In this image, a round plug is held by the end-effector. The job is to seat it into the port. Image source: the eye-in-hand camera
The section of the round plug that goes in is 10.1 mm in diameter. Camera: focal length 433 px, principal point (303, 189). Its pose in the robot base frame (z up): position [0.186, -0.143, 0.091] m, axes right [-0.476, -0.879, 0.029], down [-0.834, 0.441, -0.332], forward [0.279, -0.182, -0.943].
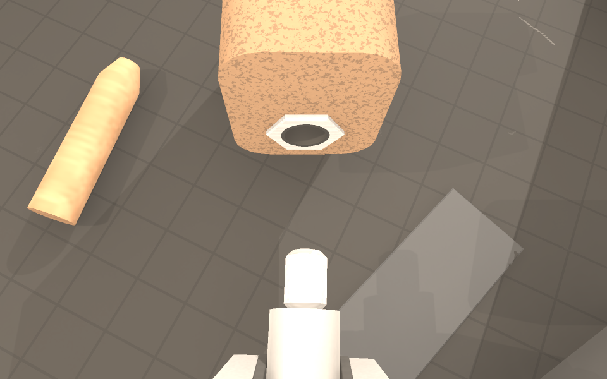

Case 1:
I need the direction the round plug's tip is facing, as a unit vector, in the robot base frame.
[0.87, -0.50, 0.00]
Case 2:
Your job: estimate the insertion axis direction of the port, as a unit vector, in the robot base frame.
[0.89, -0.46, 0.00]
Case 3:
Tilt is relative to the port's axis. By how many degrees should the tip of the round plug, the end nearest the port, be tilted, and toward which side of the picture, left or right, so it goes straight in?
2° to the left
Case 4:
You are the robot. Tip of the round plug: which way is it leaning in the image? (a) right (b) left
a
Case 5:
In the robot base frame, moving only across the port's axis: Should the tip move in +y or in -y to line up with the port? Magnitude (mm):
+y, 0.1 mm
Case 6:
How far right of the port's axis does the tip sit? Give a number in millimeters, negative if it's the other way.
-0.2
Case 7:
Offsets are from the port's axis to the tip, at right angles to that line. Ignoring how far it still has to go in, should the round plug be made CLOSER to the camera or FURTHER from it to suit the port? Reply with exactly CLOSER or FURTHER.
CLOSER
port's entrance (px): (305, 135)
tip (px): (306, 251)
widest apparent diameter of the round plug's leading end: 29 px
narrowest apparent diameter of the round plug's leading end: 6 px
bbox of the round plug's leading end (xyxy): [292, 248, 320, 254]
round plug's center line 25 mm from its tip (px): (303, 361)
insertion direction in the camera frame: [-0.01, -0.94, 0.33]
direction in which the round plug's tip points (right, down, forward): [0.03, -0.94, 0.33]
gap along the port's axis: 27.2 mm
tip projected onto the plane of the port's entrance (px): (304, 149)
